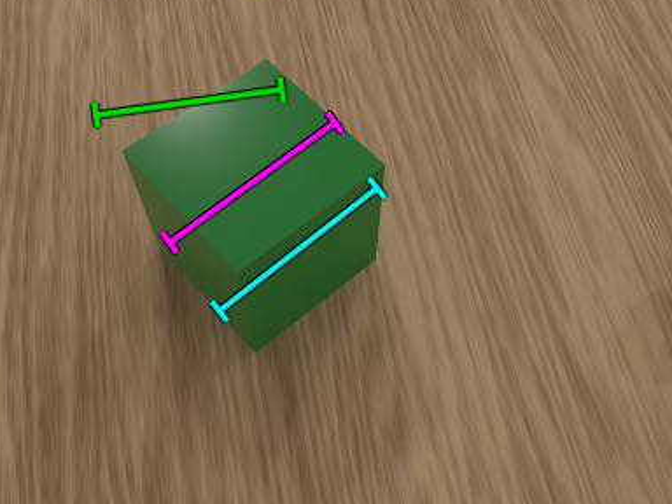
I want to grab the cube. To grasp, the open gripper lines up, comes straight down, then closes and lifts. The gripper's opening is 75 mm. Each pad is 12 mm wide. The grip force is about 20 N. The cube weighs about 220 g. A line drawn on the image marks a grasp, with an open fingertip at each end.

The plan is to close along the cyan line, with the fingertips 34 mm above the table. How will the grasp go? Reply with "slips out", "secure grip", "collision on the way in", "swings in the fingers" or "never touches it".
secure grip
